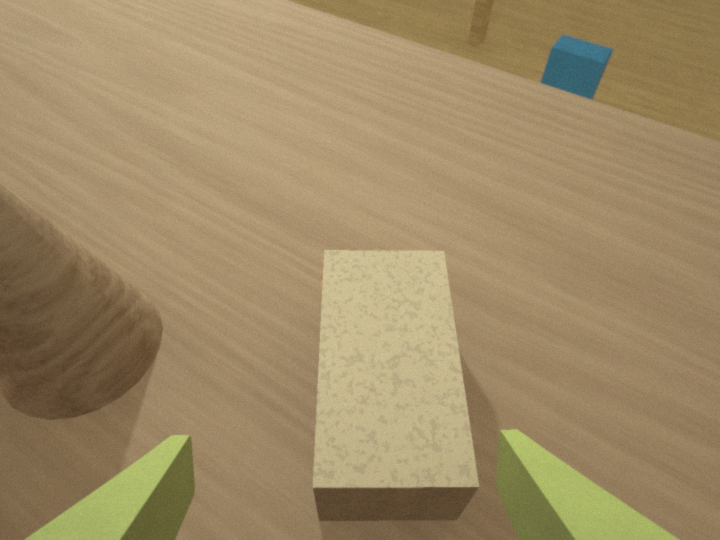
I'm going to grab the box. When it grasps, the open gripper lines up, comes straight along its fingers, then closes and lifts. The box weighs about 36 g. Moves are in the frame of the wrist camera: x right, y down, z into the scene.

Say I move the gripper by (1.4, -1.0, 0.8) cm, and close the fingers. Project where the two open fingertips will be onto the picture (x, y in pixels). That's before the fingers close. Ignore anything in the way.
(251, 417) and (537, 413)

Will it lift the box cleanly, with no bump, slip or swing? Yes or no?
No
